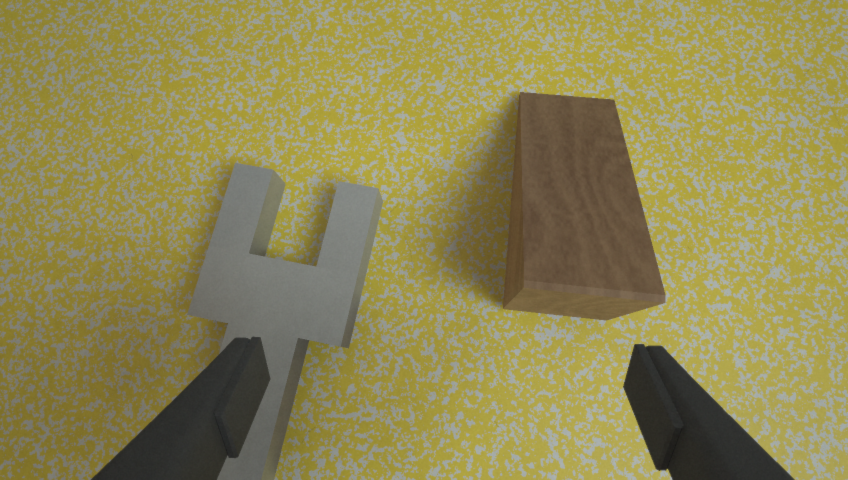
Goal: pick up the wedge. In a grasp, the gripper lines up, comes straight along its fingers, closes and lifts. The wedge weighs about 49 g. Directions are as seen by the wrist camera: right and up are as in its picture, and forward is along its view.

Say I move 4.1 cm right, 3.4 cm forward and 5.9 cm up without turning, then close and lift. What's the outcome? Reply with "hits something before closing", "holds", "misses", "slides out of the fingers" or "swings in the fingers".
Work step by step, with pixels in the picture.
Open fingertips: (444, 127) and (722, 127)
Their height above the table: 4.7 cm
Way in: clear.
Between the pads: nothing. They close 1.5 cm to the side of it.
Answer: misses

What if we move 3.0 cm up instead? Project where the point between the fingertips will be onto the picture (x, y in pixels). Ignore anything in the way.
(444, 222)

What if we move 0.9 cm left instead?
(405, 361)

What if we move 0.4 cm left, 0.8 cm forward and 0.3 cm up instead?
(427, 339)

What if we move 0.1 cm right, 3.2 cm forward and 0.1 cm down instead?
(444, 336)
